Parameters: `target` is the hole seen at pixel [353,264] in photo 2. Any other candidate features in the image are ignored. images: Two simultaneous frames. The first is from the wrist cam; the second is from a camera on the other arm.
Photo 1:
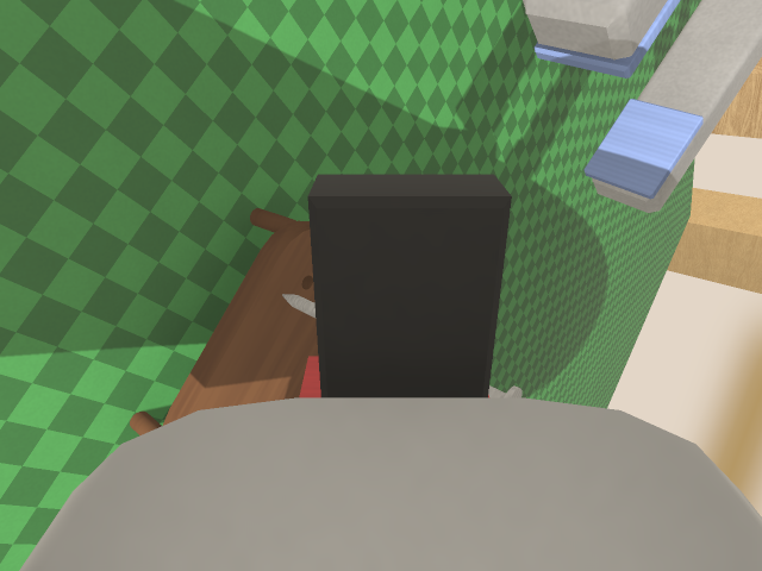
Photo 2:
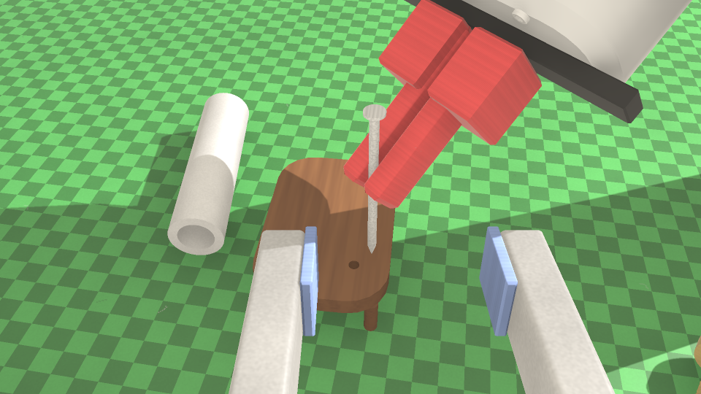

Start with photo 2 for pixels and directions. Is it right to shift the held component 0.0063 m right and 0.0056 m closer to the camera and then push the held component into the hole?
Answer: No. That move goes the wrong way. Move the held component 0.0063 m left and 0.0056 m closer to the camera. Then slide it straight in.

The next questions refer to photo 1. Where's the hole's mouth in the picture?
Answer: (307, 282)

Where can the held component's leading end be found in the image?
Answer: (282, 294)

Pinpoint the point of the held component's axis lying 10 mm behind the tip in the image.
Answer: (309, 308)

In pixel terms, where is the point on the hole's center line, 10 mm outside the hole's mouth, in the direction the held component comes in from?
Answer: (334, 294)

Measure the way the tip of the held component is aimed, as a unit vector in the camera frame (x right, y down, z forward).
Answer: [-0.76, -0.30, 0.58]

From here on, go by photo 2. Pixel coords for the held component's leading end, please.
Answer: (371, 253)

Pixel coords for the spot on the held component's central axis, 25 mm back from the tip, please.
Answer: (372, 204)

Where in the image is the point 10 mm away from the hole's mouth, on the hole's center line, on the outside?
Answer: (354, 246)

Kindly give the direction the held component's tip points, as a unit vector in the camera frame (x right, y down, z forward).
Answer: [0.01, 0.72, 0.70]

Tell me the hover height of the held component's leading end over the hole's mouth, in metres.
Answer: 0.0002

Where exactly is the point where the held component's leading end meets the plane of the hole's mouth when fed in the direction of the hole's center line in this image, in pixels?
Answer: (371, 253)

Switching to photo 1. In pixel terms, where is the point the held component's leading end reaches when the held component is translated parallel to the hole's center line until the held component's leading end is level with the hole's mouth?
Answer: (282, 294)

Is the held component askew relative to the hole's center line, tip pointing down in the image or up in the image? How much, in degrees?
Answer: 1° up
